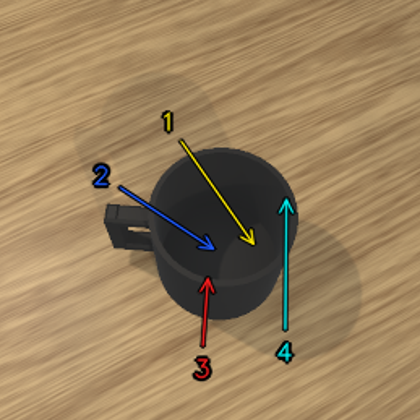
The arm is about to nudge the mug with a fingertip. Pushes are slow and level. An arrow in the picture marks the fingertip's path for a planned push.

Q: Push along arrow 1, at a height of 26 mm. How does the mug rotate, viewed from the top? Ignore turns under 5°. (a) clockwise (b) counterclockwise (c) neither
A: a
